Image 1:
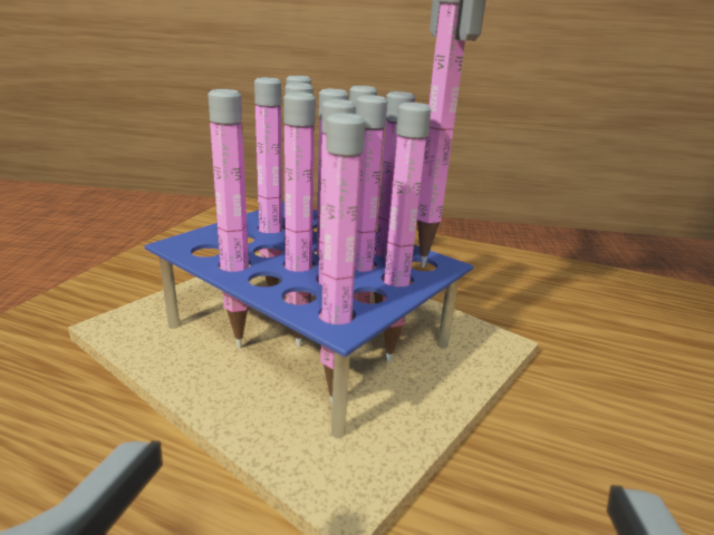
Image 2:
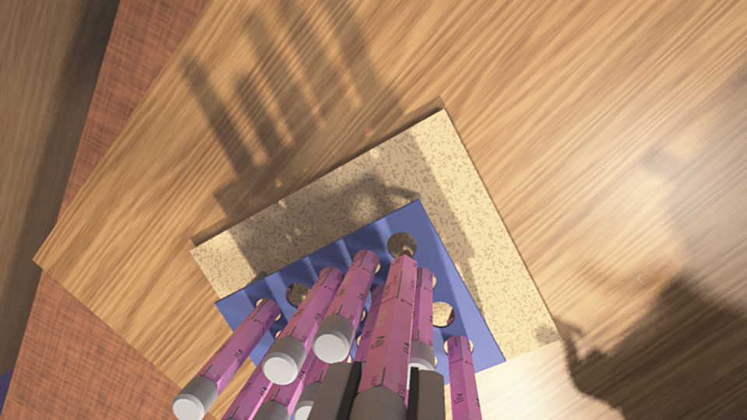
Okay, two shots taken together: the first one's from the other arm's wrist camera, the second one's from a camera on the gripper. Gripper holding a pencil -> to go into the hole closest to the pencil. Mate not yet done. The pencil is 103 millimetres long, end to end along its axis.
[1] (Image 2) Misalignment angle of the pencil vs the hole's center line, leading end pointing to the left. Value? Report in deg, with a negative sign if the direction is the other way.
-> 0
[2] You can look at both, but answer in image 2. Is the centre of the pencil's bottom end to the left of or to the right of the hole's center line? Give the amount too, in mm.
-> Right, 2.6 mm
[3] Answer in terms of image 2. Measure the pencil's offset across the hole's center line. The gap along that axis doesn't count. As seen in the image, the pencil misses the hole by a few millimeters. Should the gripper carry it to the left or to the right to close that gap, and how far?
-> To the left, 2.6 mm
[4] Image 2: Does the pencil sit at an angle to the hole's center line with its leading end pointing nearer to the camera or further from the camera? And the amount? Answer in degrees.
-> 0°
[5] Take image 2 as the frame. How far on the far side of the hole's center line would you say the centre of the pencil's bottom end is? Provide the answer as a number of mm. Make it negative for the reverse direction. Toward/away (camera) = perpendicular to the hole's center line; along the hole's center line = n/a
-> 0.6
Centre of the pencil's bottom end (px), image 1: [422, 266]
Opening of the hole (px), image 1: [422, 264]
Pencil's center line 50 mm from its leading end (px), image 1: [438, 141]
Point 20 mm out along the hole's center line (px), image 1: [427, 218]
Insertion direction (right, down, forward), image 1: [-0.05, 0.89, 0.45]
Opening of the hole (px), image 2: [401, 246]
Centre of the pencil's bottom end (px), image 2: [407, 249]
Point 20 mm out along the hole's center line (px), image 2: [397, 263]
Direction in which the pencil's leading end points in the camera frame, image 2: [0.14, -0.24, 0.96]
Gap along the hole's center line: 0.2 mm
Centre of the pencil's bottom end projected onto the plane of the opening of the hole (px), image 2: [407, 248]
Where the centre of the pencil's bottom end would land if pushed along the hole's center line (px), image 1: [422, 267]
